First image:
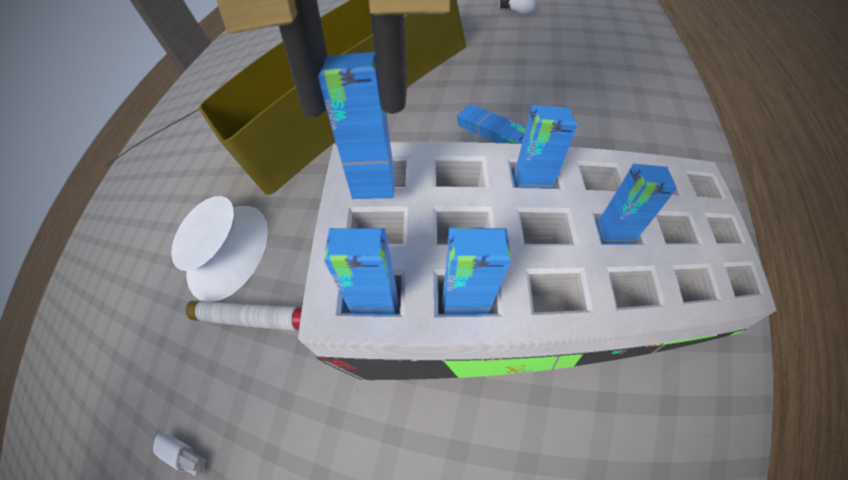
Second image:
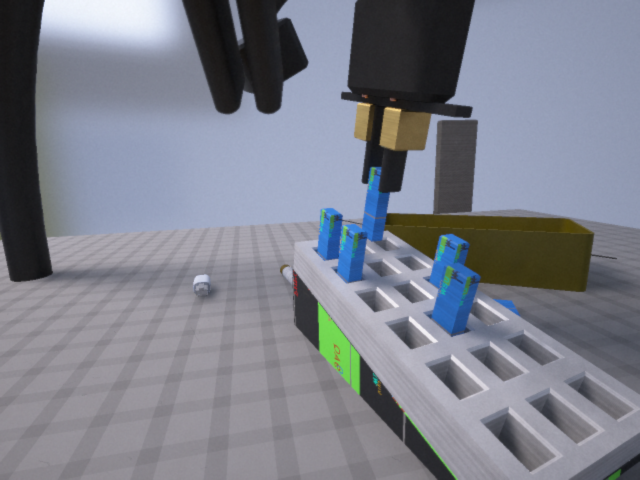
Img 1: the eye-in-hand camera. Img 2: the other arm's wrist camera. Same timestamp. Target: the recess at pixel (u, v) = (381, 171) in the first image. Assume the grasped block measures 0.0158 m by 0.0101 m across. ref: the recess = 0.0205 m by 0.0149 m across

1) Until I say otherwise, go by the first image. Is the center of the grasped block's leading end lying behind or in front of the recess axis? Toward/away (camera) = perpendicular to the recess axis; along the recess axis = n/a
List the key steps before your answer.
The first image: leading end at [374, 190], recess at [381, 171]
The second image: leading end at [371, 238], recess at [386, 243]
Let g be the gap along the axis, d the offset away from the first image's camera, and s the offset to the right in the first image
s ≈ -4.2 mm
In the first image it looks -6.6 mm out along the axis: 0.68 g + 0.74 d + 0.01 s = -6.6
In the second image it looks 2.6 mm out along the axis: 0.92 g + 0.31 d - 0.25 s = 2.6
Solving: g = 6.8 mm, d = -15.1 mm
=> in front

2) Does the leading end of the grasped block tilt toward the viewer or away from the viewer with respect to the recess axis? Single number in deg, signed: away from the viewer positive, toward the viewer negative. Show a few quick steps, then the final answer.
If it were straight, the grasped block would be seen about 40° from end-on
It's seen about 41° from end-on
Its rear end leans 41 - 40 = 1° away from the viewer, so its leading end points toward the viewer
=> -1
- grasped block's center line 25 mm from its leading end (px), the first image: [364, 141]
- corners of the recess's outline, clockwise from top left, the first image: [359, 159], [406, 158], [405, 184], [355, 185]
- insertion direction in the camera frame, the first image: [0.01, 0.52, 0.85]
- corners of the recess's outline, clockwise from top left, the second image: [372, 239], [386, 237], [401, 247], [386, 250]
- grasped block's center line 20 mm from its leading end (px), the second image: [374, 214]
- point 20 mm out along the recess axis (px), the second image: [390, 221]
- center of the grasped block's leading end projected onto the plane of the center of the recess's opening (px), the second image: [370, 245]
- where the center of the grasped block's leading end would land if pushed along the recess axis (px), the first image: [376, 200]
